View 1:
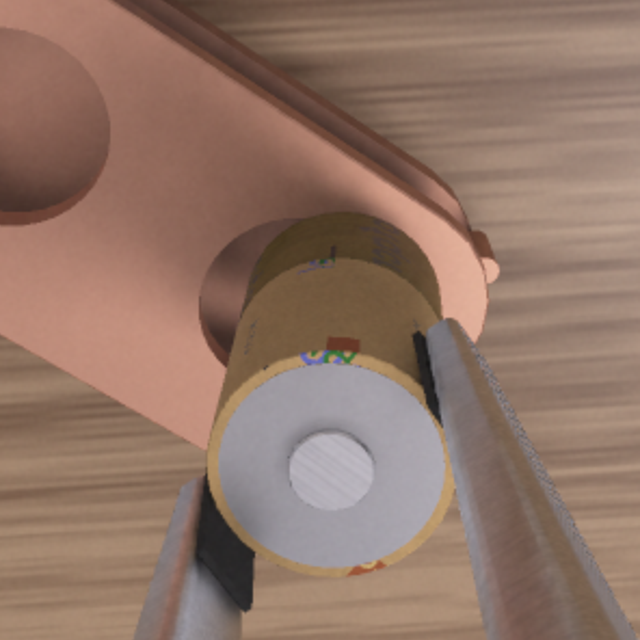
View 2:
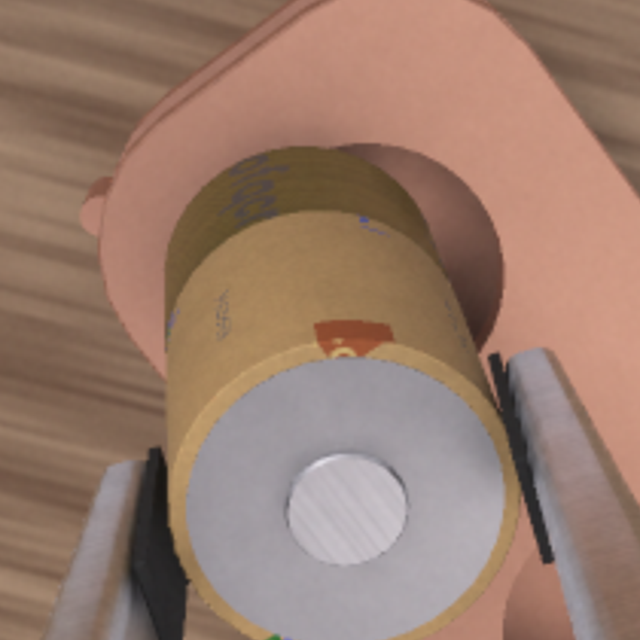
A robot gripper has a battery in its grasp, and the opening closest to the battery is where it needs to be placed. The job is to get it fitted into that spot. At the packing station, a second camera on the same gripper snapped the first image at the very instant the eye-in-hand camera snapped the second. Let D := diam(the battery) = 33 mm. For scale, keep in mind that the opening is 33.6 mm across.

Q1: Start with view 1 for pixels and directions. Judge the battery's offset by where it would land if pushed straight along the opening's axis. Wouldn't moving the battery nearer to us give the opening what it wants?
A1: No
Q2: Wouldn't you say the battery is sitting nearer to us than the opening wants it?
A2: Yes
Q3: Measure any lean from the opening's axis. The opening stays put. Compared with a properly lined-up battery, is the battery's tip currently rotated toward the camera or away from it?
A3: The tip is rotated 6° away from the camera.
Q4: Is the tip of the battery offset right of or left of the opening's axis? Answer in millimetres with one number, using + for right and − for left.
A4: 8.0
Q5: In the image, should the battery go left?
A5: Yes
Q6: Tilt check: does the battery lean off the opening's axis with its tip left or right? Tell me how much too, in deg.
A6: right, 4°
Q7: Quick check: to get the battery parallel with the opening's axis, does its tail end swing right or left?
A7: right
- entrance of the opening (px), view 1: [297, 308]
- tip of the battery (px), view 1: [343, 304]
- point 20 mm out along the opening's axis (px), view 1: [300, 363]
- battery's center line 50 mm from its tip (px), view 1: [334, 431]
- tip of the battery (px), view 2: [301, 276]
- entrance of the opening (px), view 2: [366, 279]
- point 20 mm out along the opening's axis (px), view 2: [375, 322]
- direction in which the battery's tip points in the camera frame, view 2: [-0.09, -0.32, 0.94]
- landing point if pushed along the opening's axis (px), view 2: [300, 272]
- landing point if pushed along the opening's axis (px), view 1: [343, 299]
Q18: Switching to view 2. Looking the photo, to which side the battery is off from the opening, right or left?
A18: Left
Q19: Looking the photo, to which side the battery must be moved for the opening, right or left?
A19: Right
